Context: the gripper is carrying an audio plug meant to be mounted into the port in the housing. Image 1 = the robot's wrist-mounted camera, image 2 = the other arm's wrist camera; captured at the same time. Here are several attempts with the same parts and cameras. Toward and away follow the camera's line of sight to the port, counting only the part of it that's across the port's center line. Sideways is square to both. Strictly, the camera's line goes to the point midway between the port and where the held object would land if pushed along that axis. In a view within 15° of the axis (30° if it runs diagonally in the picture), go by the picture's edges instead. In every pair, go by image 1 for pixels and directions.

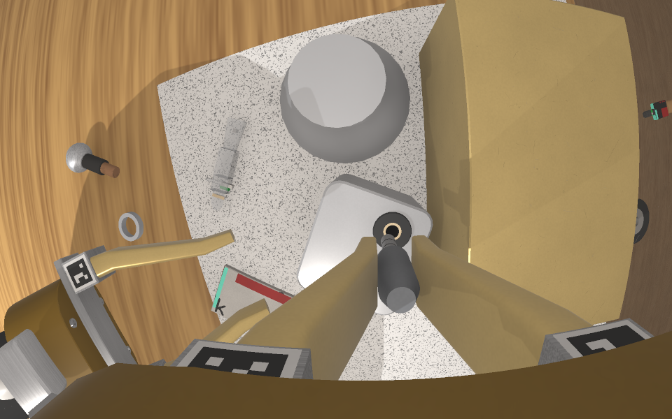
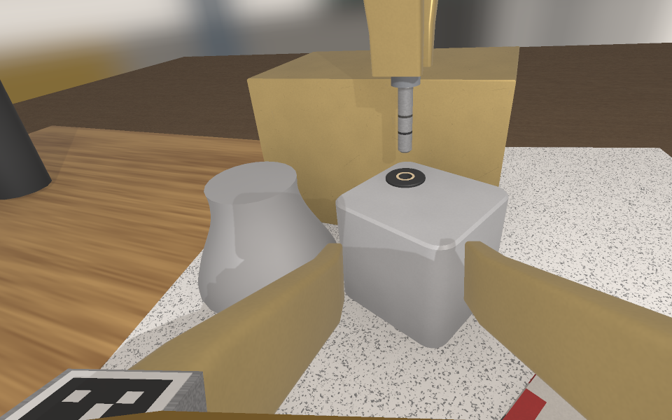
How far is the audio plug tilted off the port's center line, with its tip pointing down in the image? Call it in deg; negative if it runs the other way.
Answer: 0
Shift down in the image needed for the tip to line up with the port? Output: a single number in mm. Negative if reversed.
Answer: -1
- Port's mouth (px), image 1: x=392, y=231

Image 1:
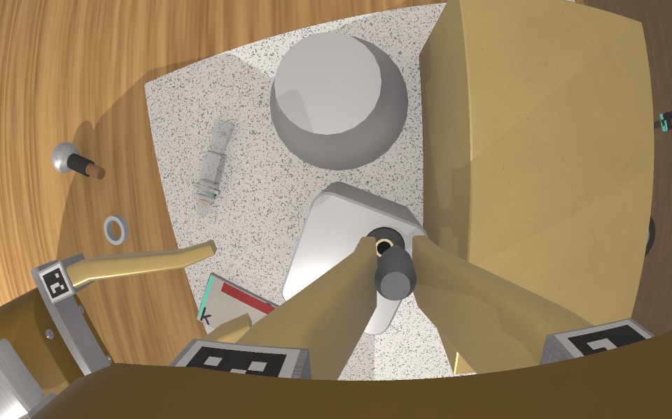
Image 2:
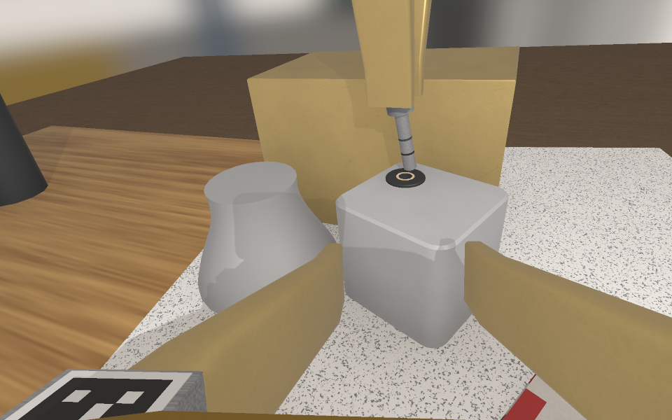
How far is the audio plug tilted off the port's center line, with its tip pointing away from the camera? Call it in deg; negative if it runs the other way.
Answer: 9
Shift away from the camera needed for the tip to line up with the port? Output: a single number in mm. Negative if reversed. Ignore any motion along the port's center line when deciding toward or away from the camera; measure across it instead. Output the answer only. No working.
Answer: -2
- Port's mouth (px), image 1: x=384, y=248

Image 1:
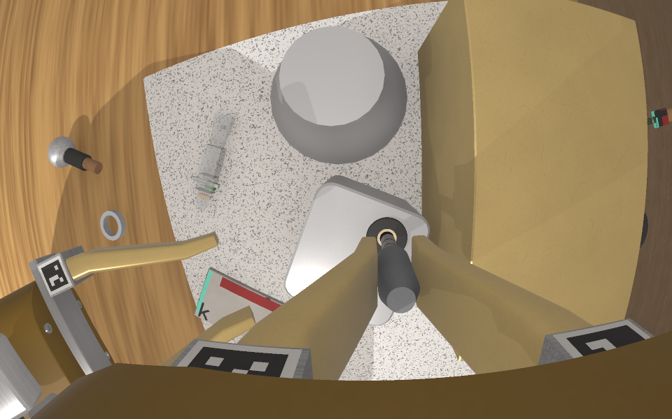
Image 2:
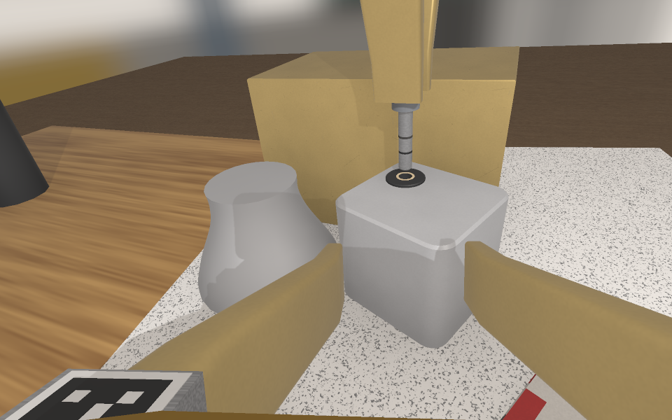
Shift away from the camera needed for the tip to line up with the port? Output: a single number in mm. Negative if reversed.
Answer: 0
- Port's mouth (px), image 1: x=386, y=238
